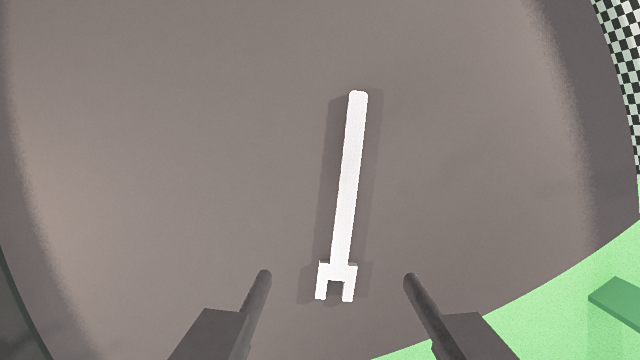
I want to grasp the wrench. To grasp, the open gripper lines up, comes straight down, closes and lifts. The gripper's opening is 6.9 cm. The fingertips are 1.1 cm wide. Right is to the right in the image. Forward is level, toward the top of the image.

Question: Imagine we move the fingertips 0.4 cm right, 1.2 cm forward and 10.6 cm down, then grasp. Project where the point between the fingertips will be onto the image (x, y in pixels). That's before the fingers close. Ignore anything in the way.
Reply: (337, 216)

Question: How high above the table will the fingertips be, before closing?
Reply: 0.5 cm

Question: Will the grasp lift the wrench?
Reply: Yes.

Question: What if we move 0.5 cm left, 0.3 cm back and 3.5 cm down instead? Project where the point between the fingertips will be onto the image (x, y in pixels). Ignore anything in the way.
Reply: (327, 263)

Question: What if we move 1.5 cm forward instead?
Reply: (338, 255)
